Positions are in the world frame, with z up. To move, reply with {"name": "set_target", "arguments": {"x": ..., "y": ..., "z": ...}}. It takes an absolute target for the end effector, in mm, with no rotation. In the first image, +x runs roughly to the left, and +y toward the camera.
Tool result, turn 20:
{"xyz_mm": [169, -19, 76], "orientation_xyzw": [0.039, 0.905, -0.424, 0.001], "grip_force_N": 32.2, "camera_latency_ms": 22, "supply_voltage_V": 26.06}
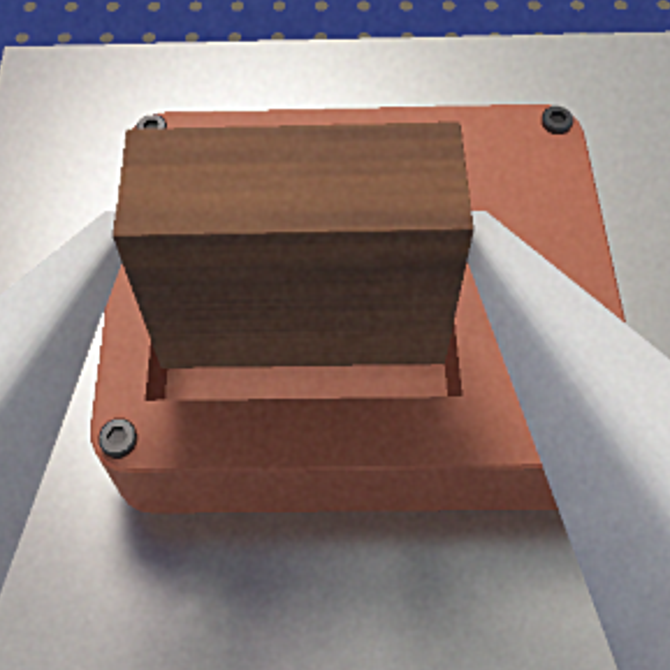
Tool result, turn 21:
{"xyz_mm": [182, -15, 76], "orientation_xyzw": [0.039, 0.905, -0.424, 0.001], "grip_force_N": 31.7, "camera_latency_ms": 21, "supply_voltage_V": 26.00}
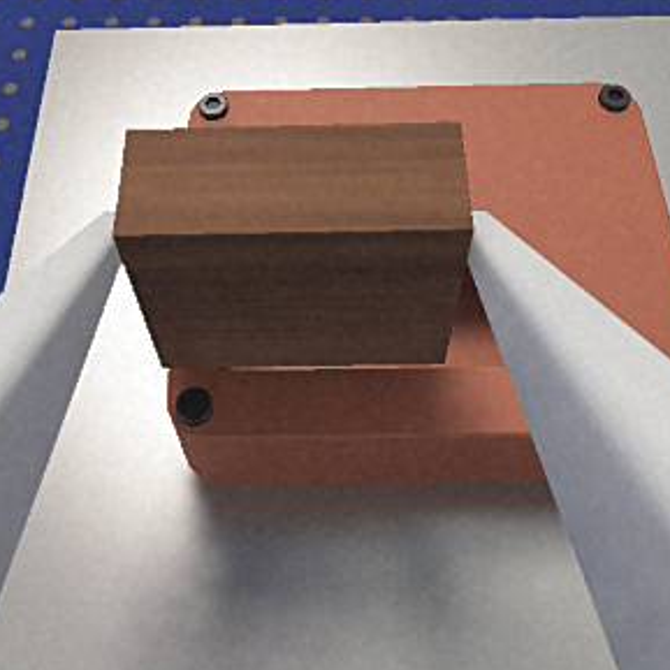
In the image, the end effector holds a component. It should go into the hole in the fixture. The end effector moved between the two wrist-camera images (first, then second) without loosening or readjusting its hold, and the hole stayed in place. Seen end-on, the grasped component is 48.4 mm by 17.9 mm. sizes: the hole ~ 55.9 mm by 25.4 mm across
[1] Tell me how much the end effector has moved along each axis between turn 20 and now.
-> [13, 4, 0]
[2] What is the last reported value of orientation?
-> [0.039, 0.905, -0.424, 0.001]
